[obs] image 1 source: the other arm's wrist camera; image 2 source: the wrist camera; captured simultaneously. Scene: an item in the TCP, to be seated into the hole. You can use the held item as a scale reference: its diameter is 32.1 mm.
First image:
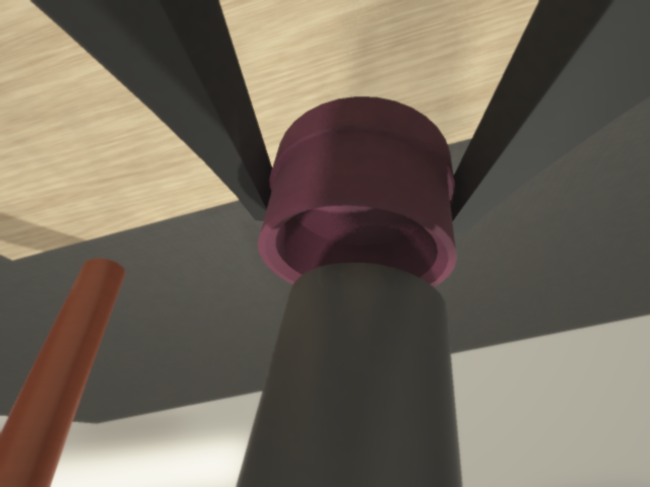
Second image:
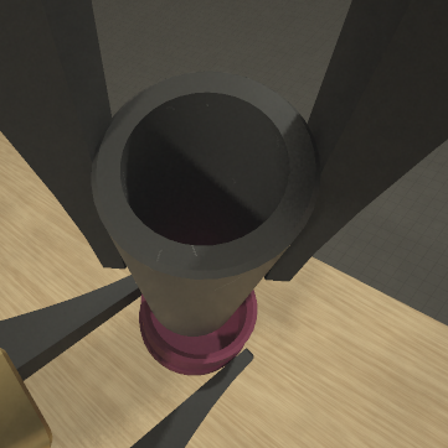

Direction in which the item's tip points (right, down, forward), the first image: [0.17, -0.76, 0.63]
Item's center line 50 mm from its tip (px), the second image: x=196, y=247
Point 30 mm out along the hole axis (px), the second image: x=208, y=277
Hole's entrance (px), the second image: x=198, y=305
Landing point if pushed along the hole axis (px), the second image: x=189, y=301
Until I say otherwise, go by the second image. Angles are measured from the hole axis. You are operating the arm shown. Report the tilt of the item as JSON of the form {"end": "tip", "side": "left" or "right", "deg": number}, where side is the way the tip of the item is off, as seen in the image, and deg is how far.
{"end": "tip", "side": "right", "deg": 2}
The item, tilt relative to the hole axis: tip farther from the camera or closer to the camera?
Farther
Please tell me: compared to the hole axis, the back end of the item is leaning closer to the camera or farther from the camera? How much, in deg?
Closer, 7°
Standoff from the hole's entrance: 11.7 mm
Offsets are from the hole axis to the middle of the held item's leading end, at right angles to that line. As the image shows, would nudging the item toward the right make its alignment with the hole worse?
No
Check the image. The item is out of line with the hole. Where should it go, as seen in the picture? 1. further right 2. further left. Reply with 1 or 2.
1
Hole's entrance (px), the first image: x=353, y=262
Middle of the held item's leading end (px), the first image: x=364, y=308
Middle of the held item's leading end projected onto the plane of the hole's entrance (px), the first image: x=367, y=260
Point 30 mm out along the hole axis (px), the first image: x=341, y=404
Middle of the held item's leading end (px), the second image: x=192, y=292
